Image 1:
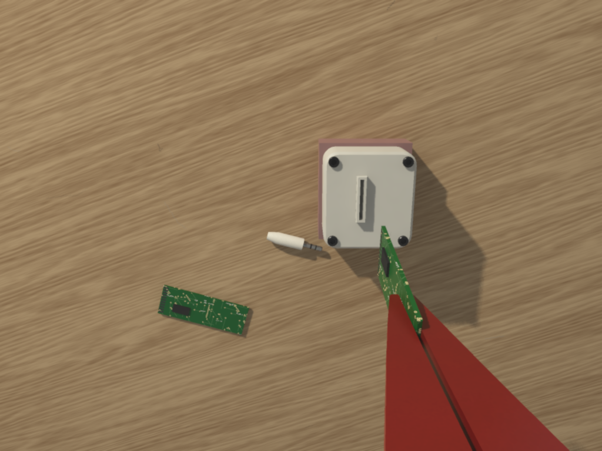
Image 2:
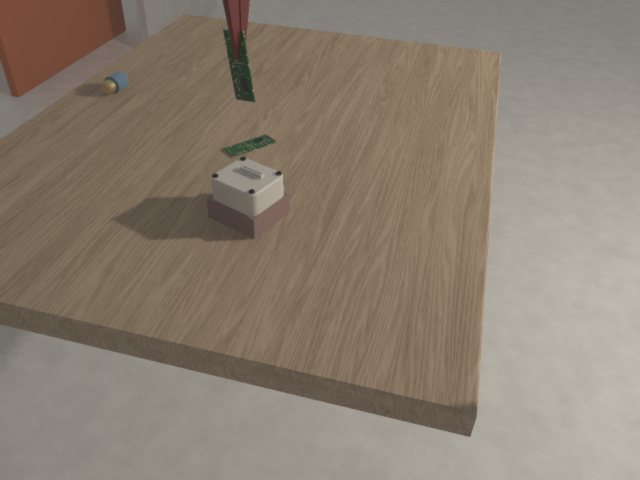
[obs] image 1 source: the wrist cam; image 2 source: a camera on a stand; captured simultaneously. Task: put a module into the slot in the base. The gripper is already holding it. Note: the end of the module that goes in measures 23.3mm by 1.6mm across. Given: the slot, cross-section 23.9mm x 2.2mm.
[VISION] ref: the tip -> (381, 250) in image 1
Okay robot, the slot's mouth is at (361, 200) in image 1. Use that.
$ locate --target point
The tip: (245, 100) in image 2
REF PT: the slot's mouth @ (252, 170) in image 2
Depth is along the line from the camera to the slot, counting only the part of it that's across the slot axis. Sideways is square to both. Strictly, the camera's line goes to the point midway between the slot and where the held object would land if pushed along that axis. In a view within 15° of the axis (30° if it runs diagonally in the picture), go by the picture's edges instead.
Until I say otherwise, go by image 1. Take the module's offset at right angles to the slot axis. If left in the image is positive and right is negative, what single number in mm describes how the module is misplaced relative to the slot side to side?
+1.6 mm
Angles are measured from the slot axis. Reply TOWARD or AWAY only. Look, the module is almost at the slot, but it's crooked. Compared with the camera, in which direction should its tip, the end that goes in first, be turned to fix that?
AWAY
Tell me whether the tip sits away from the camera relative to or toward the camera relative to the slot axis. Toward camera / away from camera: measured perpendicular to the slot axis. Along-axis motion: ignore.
away
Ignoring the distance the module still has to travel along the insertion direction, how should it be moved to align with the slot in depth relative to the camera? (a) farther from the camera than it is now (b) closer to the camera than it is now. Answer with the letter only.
b
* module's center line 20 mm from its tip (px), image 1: (389, 275)
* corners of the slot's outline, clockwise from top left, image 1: (360, 179), (364, 179), (362, 220), (359, 220)
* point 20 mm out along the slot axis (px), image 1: (365, 209)
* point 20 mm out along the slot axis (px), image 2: (251, 152)
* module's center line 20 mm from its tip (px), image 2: (242, 79)
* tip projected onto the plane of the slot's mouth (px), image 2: (249, 168)
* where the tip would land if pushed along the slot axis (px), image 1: (361, 206)
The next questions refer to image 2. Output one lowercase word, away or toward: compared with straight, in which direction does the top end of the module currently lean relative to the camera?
away
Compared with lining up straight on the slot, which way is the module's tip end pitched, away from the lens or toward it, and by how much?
Toward the lens, 4.8°
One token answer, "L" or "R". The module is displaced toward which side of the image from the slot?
L
